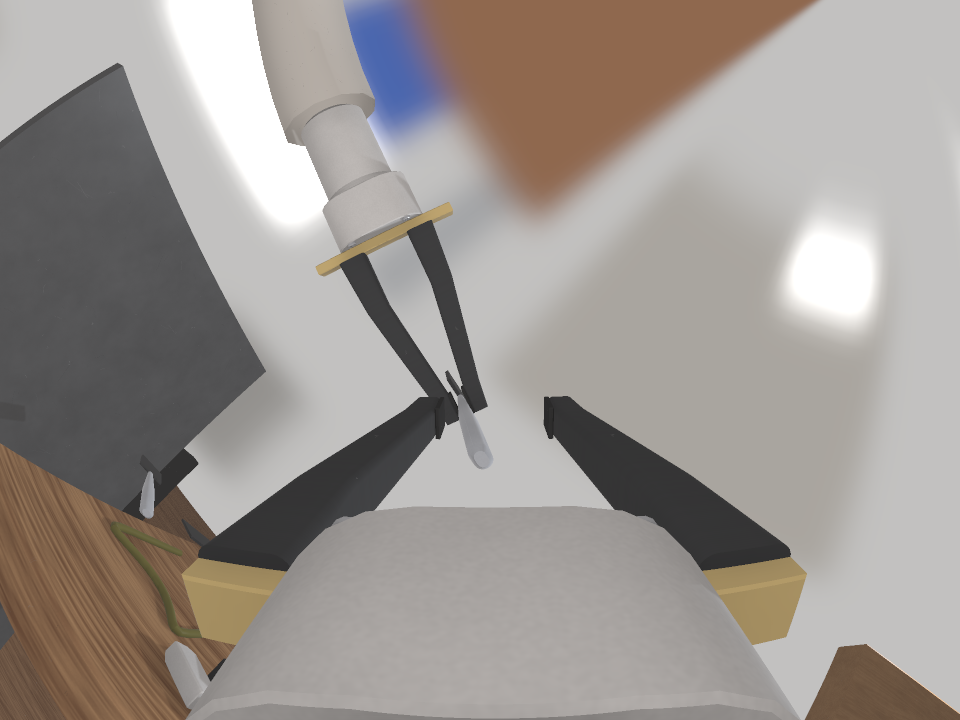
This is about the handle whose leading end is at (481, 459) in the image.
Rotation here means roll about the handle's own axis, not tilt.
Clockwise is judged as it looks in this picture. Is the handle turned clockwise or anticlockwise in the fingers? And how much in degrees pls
Anticlockwise, 7°
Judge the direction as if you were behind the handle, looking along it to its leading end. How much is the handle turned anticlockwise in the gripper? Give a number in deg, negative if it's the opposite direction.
-7
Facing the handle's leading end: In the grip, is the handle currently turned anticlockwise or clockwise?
Anticlockwise
